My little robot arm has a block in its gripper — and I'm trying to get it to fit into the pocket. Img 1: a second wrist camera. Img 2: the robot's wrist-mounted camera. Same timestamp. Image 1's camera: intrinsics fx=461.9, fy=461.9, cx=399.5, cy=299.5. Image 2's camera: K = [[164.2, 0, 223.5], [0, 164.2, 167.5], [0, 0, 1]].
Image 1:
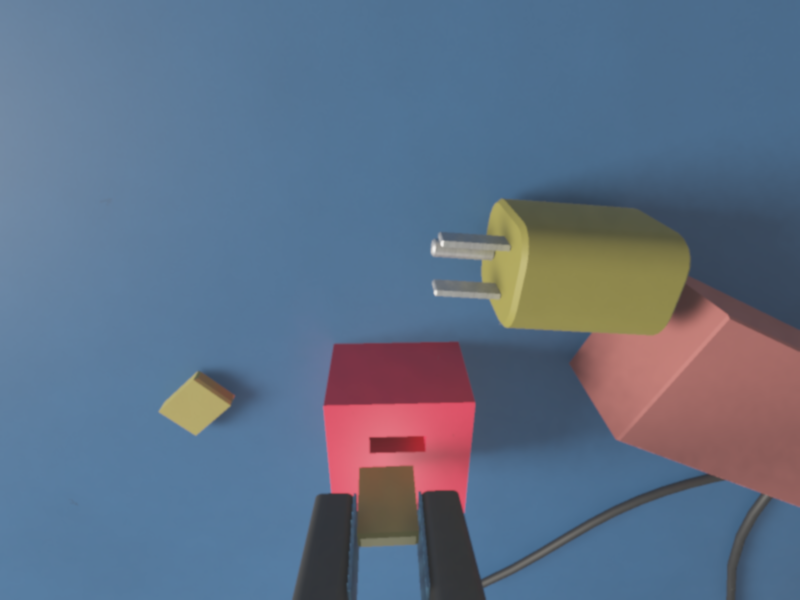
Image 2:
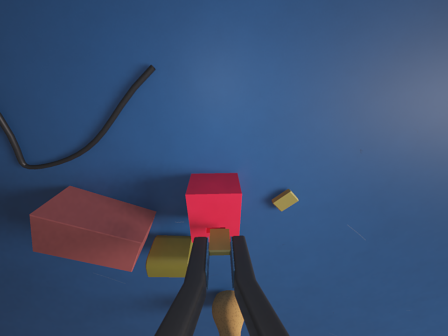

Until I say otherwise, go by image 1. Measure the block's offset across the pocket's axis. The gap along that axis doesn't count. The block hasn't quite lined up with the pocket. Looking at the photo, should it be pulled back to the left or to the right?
It should be pulled back to the right.
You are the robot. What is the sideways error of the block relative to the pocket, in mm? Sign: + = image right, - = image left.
-3.4 mm
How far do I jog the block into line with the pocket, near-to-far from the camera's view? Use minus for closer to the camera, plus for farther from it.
-4.8 mm
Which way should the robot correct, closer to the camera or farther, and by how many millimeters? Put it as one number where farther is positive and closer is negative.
-4.8 mm
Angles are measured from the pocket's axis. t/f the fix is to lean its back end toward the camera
true
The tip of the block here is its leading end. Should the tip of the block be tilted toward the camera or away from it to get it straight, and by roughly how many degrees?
Away from the camera, 3°
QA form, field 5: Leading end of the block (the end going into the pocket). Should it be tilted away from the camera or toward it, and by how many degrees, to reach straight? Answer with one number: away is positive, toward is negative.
3°
